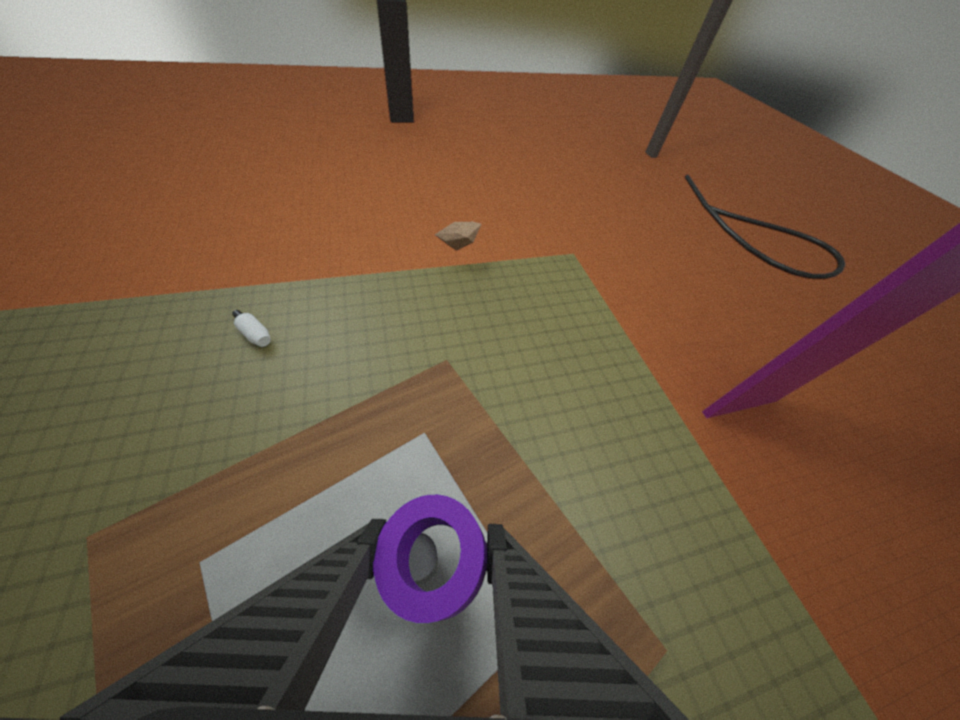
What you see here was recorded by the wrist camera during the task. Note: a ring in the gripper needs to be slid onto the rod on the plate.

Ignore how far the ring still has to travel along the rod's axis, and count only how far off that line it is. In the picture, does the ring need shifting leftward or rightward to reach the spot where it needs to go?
It needs shifting leftward.
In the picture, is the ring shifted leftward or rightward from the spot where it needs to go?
It's shifted rightward.
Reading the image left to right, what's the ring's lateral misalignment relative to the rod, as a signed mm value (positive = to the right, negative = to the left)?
+8 mm
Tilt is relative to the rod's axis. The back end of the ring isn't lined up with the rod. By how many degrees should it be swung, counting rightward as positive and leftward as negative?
+12°
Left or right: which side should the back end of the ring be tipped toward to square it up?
Right
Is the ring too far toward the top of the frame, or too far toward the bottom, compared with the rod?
Too far toward the bottom
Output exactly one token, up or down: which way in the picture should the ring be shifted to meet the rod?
up
